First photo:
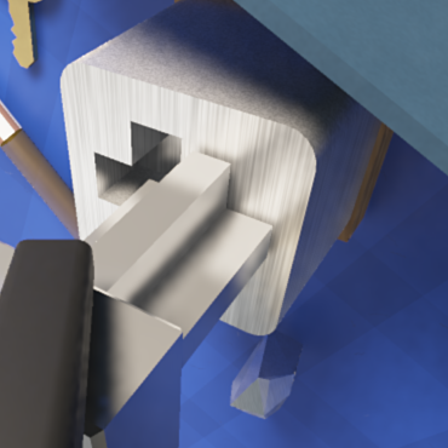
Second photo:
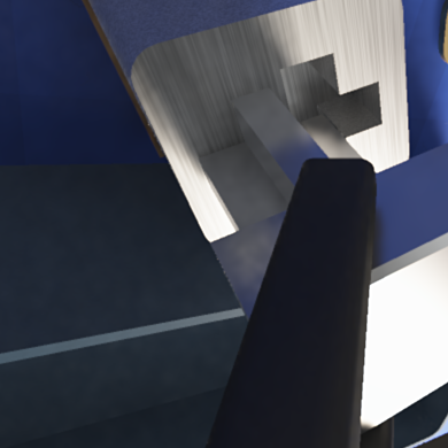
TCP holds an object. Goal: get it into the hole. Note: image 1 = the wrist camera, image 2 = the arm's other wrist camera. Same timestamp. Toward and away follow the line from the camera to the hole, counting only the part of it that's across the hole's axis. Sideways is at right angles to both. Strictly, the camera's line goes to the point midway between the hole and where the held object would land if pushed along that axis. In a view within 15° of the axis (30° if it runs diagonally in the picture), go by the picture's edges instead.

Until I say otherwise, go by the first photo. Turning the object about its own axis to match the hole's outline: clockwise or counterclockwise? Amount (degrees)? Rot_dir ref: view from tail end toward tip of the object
0°
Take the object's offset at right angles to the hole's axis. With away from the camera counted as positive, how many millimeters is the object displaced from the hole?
-6.9 mm
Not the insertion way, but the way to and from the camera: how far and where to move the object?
6.9 mm farther from the camera
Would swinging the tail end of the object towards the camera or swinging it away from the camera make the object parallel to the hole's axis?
Towards
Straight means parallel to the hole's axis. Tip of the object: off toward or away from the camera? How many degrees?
Toward, 2°
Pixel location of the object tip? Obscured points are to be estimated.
[207, 217]
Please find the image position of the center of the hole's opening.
[155, 198]
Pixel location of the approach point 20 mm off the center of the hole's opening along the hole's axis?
[88, 260]
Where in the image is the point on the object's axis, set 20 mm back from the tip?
[142, 287]
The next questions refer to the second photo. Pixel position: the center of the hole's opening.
[319, 125]
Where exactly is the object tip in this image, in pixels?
[267, 150]
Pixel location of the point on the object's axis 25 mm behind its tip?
[325, 228]
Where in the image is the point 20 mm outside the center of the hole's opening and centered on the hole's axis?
[369, 183]
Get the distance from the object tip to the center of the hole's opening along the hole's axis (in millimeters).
0.6
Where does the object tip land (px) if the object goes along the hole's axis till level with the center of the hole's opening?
[266, 148]
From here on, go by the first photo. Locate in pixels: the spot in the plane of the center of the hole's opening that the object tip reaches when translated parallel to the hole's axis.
[208, 215]
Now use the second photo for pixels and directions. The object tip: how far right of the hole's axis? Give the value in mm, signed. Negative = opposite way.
-10.7
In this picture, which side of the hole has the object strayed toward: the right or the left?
It has strayed toward the left.
